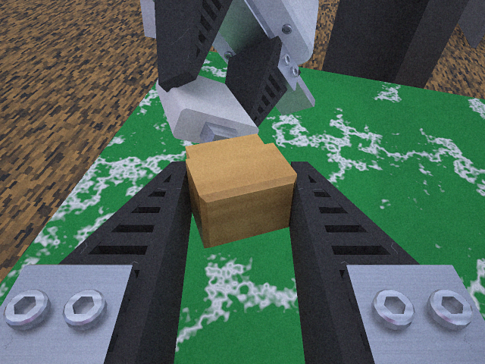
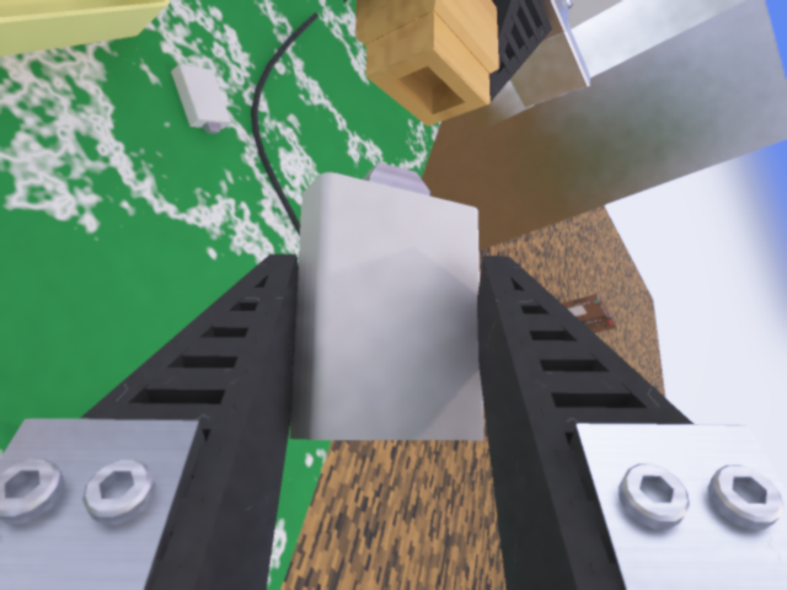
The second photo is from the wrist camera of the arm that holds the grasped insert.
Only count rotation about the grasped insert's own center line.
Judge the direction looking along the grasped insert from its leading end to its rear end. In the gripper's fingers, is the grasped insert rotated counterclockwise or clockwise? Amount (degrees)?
28.5° counterclockwise

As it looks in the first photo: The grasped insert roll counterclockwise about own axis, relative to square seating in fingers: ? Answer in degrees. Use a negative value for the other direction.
28.5

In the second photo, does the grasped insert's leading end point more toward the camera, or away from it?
Away

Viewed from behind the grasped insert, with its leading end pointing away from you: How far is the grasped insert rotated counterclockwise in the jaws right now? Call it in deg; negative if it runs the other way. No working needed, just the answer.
-28.5

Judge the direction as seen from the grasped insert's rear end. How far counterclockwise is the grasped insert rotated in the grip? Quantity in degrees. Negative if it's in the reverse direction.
-28.5
